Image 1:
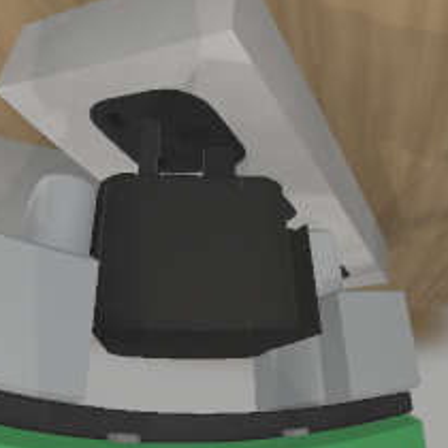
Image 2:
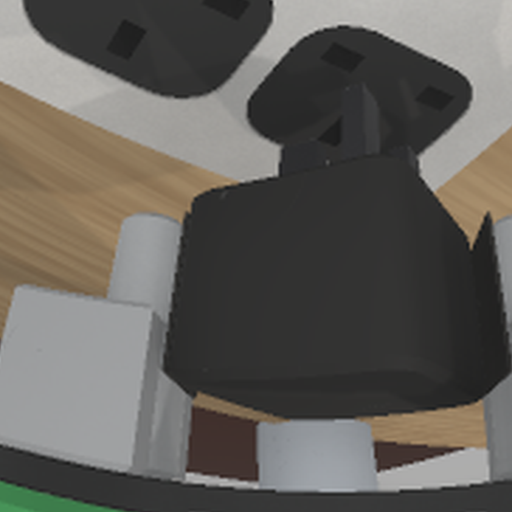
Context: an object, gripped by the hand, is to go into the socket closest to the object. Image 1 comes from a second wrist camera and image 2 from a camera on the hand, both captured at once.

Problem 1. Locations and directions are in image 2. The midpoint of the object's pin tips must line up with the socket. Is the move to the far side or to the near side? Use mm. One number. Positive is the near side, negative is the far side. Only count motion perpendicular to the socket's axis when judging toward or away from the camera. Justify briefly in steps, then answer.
Image 2: leading end at (337, 137), socket at (360, 109)
Image 1: leading end at (189, 151), socket at (168, 138)
Let g be the gap along the axis, d the offset away from image 2's camera, and s the offset to the right in image 2
s ≈ -5.1 mm
In image 2 it looks 4.8 mm out along the axis: 0.74 g + 0.67 d + 0.02 s = 4.8
In image 1 it looks 2.4 mm out along the axis: 0.86 g - 0.49 d - 0.13 s = 2.4
Solving: g = 3.8 mm, d = 3.1 mm
So: 3.1

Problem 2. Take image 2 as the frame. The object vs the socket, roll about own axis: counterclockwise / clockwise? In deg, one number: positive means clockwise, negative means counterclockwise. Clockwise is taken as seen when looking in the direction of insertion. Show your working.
Across its leading end, its midline runs from (285, 150) to (393, 122)
Matched to the socket, that would run from (305, 162) to (374, 109)
So it's rolled about 30° clockwise
So: 30

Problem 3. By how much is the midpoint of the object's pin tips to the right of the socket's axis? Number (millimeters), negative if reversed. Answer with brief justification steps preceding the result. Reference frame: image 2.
Leading end at (337, 137), socket at (360, 109)
Gap along the axis ≈ 3.8 mm
Pushed straight in, it lands at (336, 123)
Its miss has a component of 26.4 px left
Scale that way ≈ 5.14 px/mm
Offset = 26.4 / 5.14 = 5.1 mm
So: -5.1

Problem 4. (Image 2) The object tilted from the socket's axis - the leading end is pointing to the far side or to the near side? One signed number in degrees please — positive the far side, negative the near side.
-6

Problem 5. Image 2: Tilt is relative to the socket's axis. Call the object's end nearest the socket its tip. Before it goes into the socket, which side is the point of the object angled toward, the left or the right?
It's angled toward the right.

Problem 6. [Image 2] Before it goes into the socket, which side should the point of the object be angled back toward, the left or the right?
It should be angled back toward the left.

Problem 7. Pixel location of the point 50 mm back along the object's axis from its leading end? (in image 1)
(188, 343)

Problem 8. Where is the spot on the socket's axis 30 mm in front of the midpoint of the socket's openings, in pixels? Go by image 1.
(149, 243)

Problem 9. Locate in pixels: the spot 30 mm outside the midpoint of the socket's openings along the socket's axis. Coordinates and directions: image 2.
(381, 241)

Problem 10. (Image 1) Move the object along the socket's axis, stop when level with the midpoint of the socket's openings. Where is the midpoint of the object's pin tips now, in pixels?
(191, 138)

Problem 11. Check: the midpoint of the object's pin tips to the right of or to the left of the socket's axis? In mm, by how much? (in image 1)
Right, 5.8 mm

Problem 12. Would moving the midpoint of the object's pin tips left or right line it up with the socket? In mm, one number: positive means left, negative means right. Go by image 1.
5.8
